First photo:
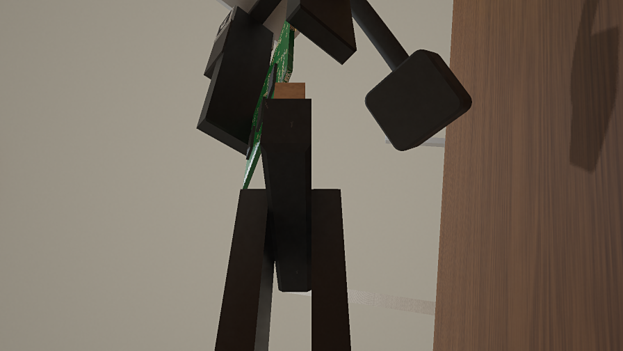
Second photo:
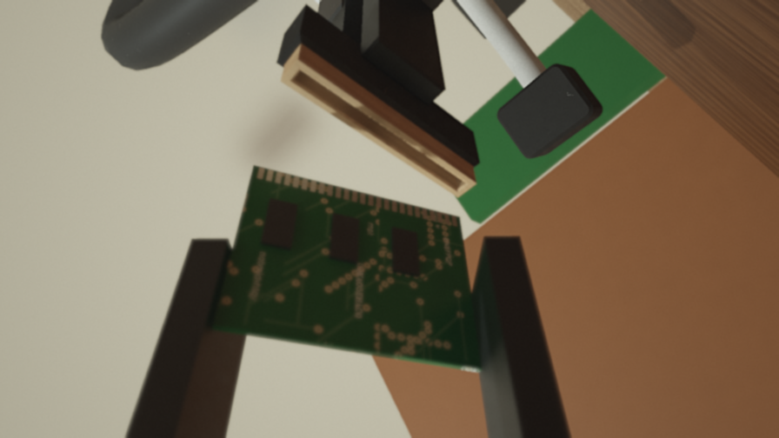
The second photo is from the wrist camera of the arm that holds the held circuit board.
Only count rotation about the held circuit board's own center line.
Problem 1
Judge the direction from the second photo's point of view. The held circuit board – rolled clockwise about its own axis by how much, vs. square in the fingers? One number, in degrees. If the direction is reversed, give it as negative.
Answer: 20
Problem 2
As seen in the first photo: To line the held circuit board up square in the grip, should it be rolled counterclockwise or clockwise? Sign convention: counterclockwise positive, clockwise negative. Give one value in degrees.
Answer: -20
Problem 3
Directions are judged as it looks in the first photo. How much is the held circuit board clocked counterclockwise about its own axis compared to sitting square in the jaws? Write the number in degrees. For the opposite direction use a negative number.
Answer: 20
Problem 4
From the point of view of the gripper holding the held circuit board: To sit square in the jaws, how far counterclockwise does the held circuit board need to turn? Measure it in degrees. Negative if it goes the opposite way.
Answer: 20
